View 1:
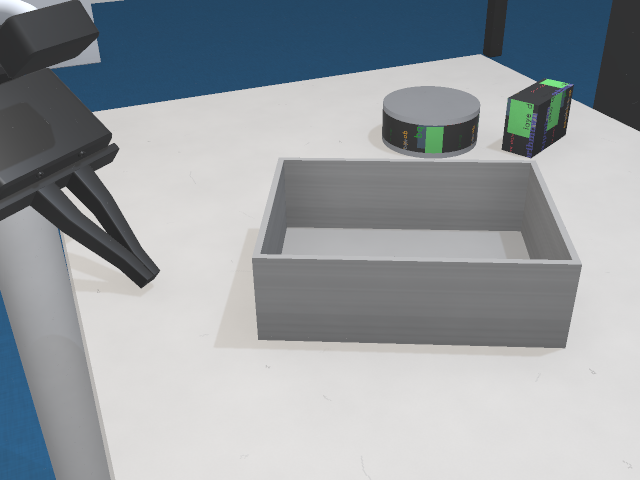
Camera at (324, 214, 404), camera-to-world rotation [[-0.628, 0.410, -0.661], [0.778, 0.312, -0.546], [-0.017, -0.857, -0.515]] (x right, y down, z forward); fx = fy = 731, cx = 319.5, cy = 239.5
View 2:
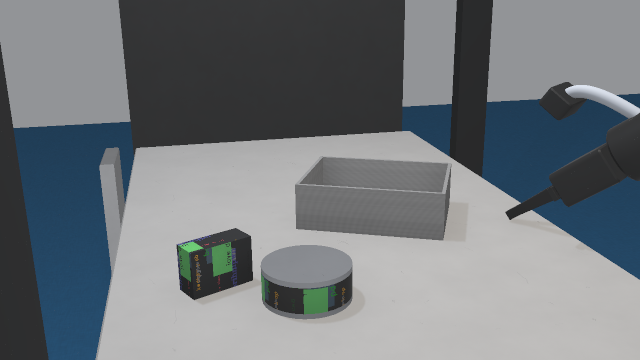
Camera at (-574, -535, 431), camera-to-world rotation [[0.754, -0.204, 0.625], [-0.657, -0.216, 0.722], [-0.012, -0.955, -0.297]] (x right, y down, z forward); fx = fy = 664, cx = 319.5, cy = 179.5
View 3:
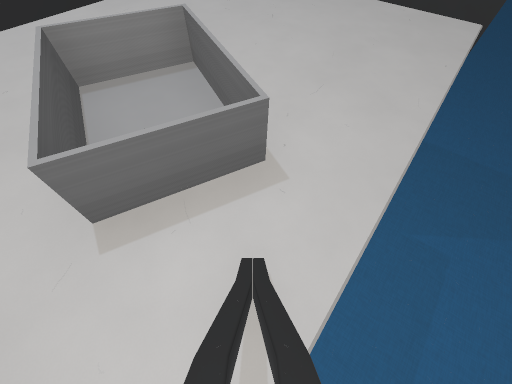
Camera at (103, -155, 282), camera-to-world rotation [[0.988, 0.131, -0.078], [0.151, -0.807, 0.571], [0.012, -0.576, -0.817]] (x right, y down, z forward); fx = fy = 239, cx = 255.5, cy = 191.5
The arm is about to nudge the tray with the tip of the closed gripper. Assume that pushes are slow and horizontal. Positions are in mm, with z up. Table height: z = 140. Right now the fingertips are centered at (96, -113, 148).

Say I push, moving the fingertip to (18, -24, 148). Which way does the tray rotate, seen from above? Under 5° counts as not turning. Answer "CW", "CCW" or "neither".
neither
